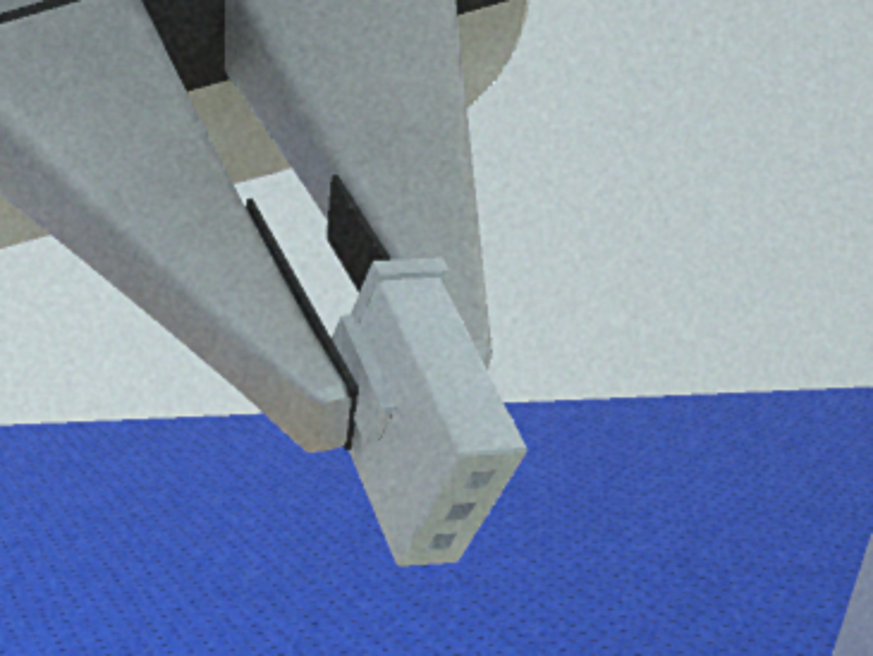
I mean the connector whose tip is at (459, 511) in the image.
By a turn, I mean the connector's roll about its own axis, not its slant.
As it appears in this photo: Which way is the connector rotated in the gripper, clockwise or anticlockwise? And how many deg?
clockwise, 14°
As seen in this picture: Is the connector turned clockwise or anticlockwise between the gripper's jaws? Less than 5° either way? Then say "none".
clockwise
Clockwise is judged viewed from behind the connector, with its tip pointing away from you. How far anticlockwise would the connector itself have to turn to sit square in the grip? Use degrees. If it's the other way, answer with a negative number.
-14
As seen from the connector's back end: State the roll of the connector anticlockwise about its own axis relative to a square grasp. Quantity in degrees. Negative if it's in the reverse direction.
14
